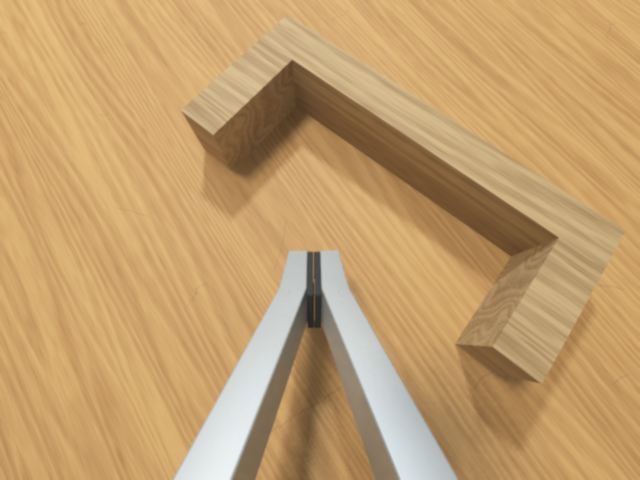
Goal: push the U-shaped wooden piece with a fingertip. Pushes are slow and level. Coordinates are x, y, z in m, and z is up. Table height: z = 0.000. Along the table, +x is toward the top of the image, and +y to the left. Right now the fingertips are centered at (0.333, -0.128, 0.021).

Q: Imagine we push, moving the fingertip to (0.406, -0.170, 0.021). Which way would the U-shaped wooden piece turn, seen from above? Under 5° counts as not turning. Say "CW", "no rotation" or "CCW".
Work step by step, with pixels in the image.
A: The push goes from (313, 268) to (410, 104).
In the image, it goes mostly up.
The center of mass is at (400, 165). Projected to the push's height, it's at (404, 157).
The push's line passes left of the center of mass.
Pushing up, left of the center of mass, turns it clockwise.
Answer: CW

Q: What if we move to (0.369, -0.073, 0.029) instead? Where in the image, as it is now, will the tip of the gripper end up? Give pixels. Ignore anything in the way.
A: (167, 169)
